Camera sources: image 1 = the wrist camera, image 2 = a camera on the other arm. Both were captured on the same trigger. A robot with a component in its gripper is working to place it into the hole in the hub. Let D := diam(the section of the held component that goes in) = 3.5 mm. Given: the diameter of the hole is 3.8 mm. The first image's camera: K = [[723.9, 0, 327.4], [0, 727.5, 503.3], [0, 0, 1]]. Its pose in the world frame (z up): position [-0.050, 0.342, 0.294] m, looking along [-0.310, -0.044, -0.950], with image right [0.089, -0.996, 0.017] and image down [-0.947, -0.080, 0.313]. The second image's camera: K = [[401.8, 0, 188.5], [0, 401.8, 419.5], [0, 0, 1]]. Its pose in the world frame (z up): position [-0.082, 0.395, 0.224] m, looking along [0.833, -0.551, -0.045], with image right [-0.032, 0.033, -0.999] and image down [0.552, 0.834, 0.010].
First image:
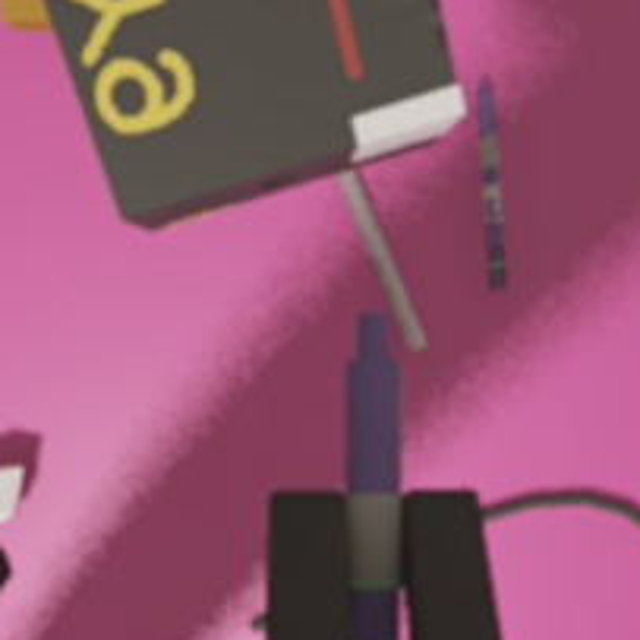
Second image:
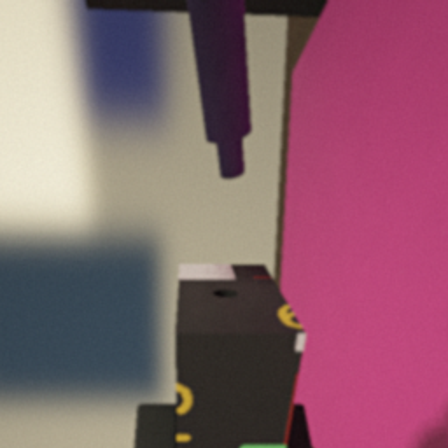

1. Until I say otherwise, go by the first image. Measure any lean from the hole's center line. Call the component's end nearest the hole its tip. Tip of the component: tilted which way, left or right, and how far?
15° to the right
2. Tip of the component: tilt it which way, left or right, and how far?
15° to the left
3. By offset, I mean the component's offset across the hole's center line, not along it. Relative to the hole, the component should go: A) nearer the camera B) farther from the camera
A
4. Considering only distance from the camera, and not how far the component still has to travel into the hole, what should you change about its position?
Move it closer to the camera
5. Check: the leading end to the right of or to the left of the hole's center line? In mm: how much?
5.4 mm right
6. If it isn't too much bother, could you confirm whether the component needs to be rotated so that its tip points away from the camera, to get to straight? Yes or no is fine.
No
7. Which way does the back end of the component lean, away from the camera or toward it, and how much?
Toward the camera, 12 degrees.
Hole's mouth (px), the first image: [279, 181]
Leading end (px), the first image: [372, 314]
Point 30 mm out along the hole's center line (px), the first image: [361, 466]
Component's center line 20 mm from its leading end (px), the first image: [373, 505]
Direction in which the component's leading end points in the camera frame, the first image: [-0.01, -1.00, -0.10]
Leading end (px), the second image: [232, 173]
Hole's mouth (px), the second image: [225, 293]
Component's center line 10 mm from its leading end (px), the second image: [223, 83]
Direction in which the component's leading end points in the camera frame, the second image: [0.19, 0.61, 0.77]
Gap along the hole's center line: 14.8 mm
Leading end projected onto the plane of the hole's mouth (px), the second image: [226, 282]
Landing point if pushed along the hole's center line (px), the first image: [333, 165]
